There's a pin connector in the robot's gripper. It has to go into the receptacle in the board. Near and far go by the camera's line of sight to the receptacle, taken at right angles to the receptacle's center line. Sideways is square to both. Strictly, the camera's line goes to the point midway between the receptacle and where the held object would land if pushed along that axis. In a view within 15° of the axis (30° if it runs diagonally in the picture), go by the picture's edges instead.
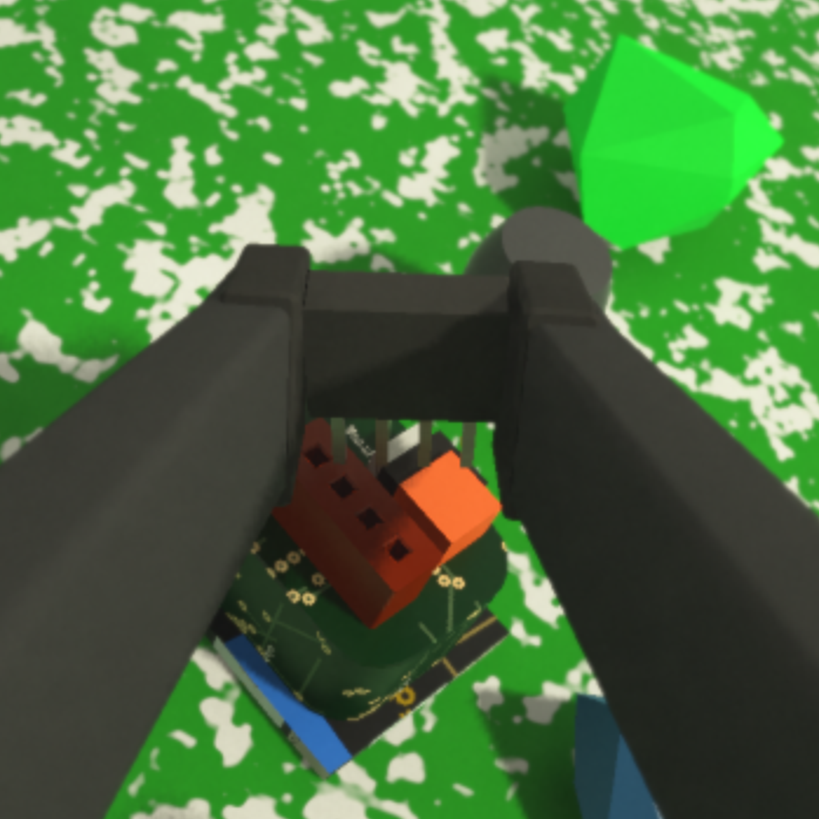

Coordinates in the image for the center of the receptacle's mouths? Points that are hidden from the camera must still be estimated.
(356, 501)

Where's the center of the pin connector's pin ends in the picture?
(403, 461)

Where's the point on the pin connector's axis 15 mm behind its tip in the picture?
(404, 375)

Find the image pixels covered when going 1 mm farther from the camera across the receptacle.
7.0

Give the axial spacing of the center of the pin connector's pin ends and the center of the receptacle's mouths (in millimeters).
3.7

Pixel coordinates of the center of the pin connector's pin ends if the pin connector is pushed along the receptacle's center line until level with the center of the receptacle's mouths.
(394, 476)

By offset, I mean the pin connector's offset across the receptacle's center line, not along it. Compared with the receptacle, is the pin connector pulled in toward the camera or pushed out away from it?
Pushed out

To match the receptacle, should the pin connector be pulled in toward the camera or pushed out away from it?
Pulled in

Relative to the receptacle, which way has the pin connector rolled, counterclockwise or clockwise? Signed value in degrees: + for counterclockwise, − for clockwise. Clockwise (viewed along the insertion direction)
45

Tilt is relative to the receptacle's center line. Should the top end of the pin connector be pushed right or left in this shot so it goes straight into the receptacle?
Right.

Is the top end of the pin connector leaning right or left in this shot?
Left.
